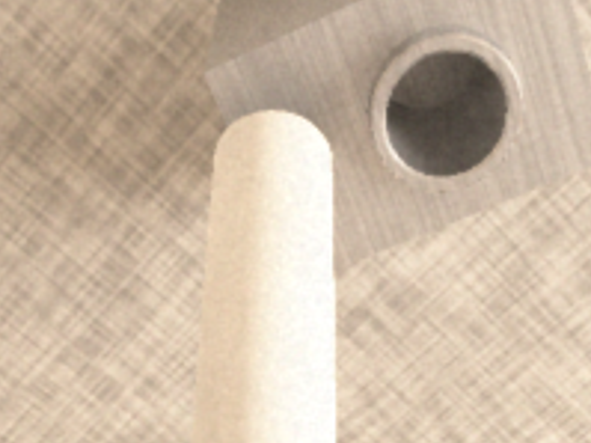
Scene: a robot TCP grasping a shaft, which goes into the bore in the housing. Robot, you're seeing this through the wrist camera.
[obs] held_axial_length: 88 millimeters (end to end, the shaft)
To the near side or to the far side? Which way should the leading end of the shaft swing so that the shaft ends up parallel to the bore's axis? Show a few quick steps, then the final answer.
Leading end at (272, 163)
30 mm back along its center line: (267, 318)
If it were straight, that would be at (269, 252)
The difference has a component of 69.4 px to the far side
At about 8.15 px/mm, that's 69.4 / 8.15 = 8.5 mm
Its rear end leans asin(8.5 / 30) = 16° that way, so its leading end points to the near side
Answer: far side
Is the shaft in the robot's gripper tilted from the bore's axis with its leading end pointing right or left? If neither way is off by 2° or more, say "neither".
right
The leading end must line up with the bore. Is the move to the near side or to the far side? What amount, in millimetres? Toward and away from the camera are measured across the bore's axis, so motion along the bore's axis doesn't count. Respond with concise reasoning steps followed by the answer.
Leading end at (272, 163), bore at (446, 117)
Gap along the axis ≈ 2.4 mm
Pushed straight in, it lands at (273, 157)
Its miss has a component of 7.0 px to the far side
Scale that way ≈ 7.58 px/mm
Offset = 7.0 / 7.58 = 0.9 mm
Answer: near side, 0.9 mm
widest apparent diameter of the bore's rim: 129 px
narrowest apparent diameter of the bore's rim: 117 px
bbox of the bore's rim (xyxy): [385, 52, 507, 178]
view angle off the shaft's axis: 35°
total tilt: 17°
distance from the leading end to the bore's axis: 23.6 mm
